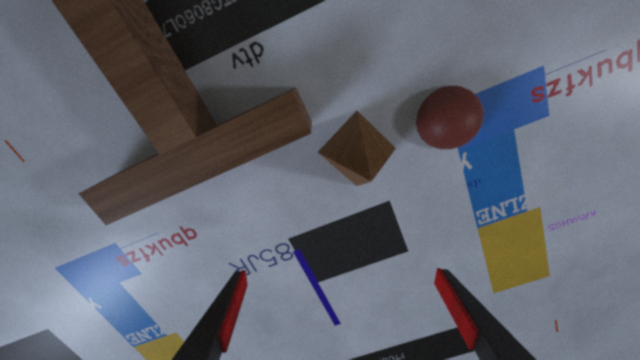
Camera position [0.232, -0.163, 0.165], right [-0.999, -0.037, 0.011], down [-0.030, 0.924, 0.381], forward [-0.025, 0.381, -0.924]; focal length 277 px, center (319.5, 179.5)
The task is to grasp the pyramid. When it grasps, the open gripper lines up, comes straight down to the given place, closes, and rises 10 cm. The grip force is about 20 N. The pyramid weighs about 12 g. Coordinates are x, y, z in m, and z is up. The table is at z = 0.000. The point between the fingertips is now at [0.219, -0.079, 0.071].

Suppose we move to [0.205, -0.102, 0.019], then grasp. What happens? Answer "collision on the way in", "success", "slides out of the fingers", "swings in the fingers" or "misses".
slides out of the fingers

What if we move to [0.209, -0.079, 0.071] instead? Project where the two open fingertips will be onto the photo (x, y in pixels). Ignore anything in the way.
[269, 277] and [457, 275]

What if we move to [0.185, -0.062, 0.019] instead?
[322, 241] and [450, 240]

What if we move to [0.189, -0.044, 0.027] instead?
[314, 272] and [443, 271]

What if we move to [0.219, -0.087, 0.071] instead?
[245, 262] and [438, 260]
